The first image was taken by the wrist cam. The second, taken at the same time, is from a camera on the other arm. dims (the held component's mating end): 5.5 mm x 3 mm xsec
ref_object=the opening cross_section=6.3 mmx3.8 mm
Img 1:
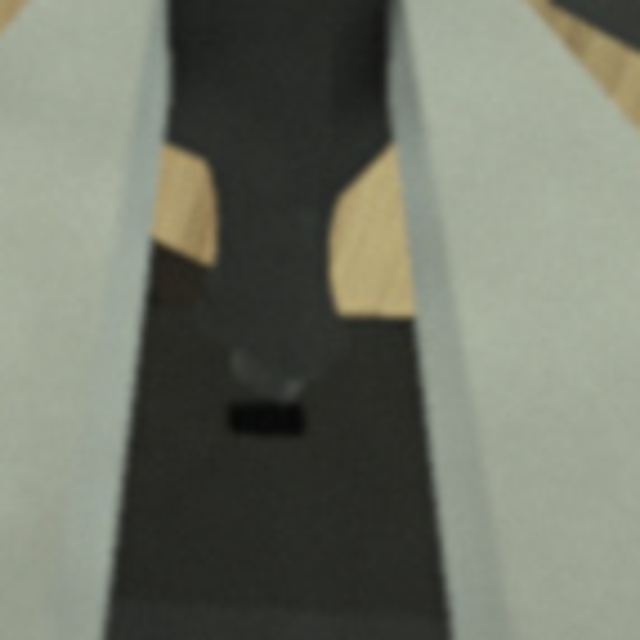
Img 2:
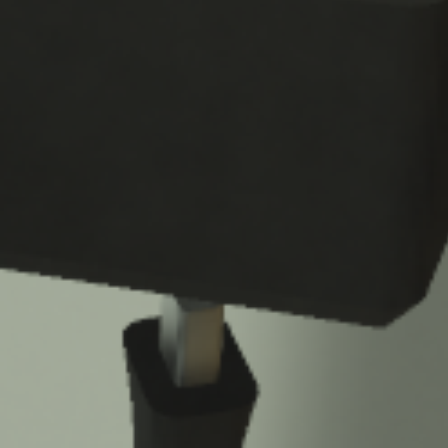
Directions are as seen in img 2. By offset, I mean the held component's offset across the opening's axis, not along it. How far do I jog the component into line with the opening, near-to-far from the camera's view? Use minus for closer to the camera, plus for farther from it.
-0.8 mm
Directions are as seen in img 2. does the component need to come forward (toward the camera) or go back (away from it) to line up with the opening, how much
forward, 0.8 mm
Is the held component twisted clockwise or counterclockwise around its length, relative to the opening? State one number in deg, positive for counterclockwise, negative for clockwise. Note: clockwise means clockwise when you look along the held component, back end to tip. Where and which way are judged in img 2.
-32
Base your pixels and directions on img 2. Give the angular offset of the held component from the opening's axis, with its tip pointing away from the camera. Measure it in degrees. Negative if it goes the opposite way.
-2
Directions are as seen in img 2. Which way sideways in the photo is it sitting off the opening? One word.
left
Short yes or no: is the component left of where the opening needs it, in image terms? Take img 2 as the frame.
Yes
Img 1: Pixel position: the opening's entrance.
(266, 416)
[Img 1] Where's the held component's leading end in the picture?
(267, 379)
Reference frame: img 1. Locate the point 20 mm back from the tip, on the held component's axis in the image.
(275, 171)
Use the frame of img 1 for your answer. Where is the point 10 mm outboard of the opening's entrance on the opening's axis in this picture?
(266, 319)
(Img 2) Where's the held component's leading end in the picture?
(193, 288)
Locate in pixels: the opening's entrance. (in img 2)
(234, 202)
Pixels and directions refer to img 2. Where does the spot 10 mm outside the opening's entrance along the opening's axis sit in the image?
(224, 352)
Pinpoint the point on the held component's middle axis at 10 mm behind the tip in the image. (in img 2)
(184, 435)
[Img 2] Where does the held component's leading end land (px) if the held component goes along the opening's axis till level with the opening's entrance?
(199, 196)
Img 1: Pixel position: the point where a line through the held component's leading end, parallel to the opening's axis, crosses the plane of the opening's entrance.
(267, 439)
